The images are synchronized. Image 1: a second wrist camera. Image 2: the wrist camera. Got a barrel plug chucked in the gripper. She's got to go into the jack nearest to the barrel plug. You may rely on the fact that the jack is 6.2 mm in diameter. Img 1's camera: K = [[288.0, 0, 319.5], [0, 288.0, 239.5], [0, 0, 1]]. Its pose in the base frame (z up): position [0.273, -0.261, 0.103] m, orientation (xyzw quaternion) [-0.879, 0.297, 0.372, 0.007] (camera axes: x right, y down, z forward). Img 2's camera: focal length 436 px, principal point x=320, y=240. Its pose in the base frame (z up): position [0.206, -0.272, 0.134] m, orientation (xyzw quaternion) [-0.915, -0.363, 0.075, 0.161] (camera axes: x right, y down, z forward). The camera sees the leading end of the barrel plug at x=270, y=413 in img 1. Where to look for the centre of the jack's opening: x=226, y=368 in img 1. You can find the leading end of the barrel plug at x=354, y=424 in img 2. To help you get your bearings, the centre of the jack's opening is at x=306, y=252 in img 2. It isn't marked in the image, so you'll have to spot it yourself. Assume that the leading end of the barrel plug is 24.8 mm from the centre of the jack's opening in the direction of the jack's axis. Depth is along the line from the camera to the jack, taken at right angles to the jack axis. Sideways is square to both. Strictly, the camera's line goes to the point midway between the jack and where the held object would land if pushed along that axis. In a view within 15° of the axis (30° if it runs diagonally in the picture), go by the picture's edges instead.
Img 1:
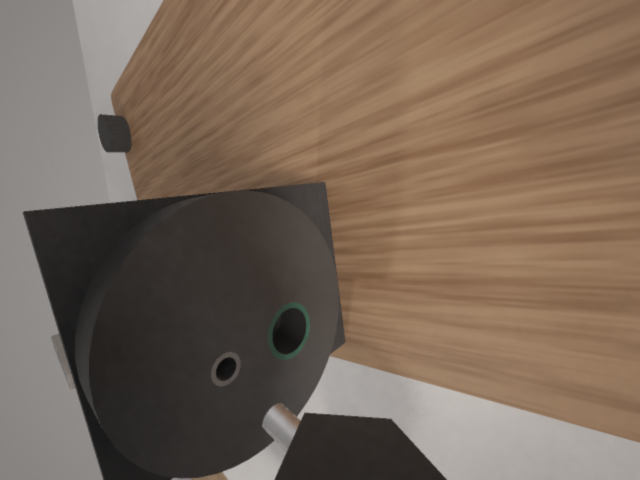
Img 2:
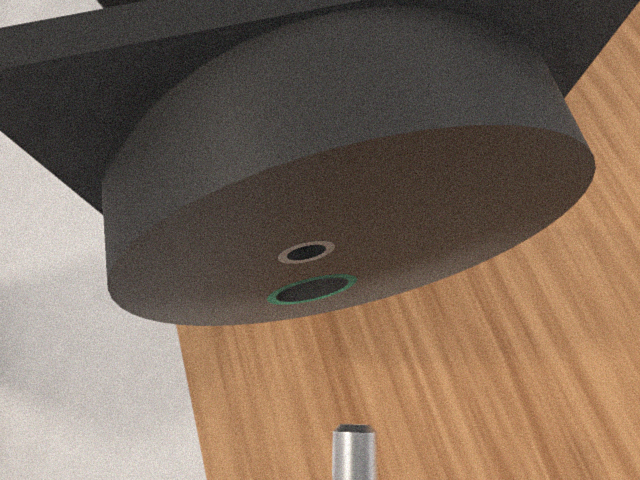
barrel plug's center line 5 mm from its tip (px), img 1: x=287, y=429
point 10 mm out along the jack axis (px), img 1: x=247, y=381
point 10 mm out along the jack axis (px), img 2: x=321, y=316
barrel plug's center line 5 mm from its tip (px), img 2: x=355, y=469
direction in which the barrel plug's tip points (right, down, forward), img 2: [0.02, -0.93, 0.36]
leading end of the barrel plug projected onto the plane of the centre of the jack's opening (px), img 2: x=311, y=241
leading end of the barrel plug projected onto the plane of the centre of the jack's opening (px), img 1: x=211, y=374
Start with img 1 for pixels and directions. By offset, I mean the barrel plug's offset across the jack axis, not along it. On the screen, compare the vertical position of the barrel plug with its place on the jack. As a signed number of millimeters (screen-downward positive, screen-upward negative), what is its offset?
+3 mm
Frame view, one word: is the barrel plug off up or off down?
down
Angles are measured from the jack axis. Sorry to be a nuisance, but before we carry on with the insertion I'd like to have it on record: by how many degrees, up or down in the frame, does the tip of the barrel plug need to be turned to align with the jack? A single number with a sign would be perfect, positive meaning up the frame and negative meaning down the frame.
-9°
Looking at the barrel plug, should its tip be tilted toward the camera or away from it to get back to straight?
away
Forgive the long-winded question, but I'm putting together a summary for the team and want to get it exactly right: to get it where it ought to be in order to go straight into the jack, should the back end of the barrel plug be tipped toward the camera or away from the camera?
Toward
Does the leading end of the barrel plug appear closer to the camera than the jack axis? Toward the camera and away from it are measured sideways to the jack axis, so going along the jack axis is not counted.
yes
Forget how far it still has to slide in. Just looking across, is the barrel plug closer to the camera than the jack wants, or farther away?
closer
